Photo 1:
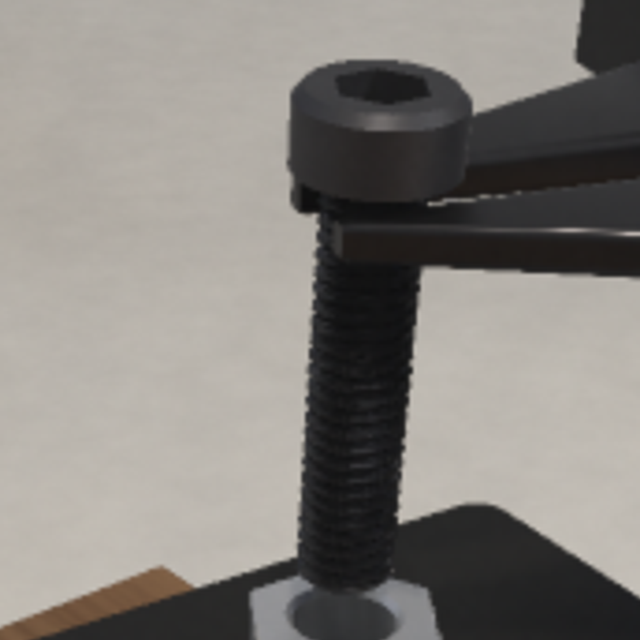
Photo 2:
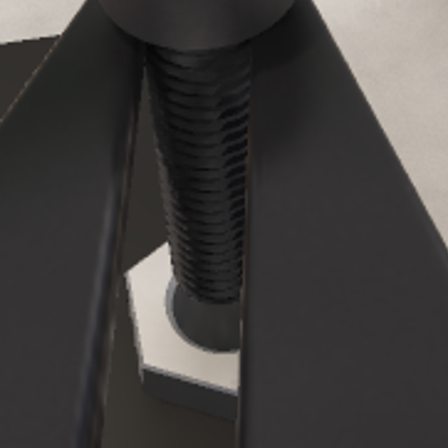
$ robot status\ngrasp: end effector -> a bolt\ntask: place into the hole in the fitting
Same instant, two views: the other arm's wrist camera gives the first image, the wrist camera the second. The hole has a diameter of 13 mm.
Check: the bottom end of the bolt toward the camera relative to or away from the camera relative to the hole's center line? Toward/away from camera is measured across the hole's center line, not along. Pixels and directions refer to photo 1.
toward
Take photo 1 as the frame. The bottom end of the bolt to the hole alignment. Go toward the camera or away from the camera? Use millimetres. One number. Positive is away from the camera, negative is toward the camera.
1
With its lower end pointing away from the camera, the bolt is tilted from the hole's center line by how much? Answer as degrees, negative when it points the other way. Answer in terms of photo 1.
2
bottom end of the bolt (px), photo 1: [344, 569]
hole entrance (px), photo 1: [344, 615]
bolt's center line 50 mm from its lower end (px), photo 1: [376, 154]
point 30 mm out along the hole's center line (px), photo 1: [359, 386]
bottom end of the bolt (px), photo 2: [221, 263]
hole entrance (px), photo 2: [225, 298]
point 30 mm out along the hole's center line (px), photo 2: [225, 150]
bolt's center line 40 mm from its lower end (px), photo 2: [203, 37]
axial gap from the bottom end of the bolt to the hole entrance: 7 mm
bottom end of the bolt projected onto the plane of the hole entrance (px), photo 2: [221, 293]
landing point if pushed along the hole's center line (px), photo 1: [341, 618]
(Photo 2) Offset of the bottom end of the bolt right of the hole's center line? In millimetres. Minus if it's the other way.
0
